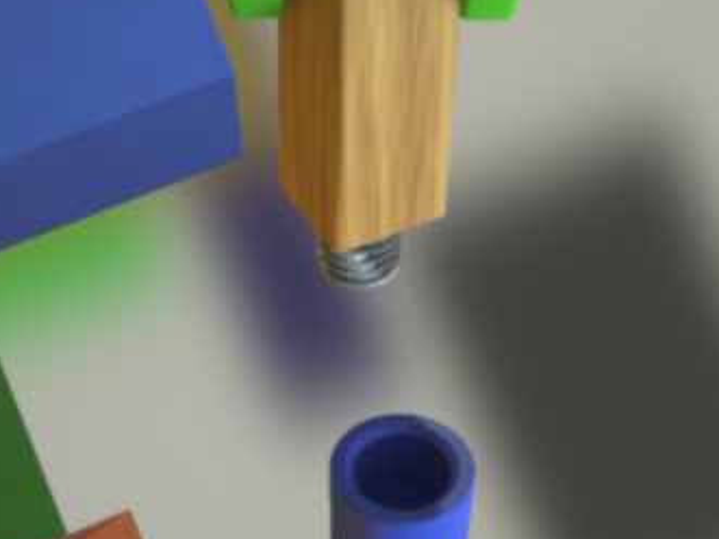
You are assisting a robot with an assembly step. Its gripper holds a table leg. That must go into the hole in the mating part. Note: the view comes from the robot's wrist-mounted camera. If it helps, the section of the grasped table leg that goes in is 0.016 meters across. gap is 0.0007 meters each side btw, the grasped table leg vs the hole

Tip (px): (358, 262)
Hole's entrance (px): (402, 465)
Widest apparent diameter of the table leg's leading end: 76 px
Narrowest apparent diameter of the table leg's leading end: 51 px
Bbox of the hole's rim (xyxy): [352, 429, 451, 505]
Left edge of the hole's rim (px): (352, 464)
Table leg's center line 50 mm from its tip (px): (367, 29)
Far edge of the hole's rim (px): (402, 428)
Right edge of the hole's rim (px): (451, 466)
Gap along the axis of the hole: 15.9 mm
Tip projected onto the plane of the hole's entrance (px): (358, 324)
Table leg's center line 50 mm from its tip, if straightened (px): (358, 20)
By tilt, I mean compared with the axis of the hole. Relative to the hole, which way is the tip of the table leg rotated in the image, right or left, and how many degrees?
Left, 2 degrees
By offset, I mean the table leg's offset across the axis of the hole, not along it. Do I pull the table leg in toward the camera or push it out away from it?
Pull it in toward the camera, 36.3 mm.
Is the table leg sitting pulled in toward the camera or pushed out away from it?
Pushed out away from the camera, 36.3 mm.
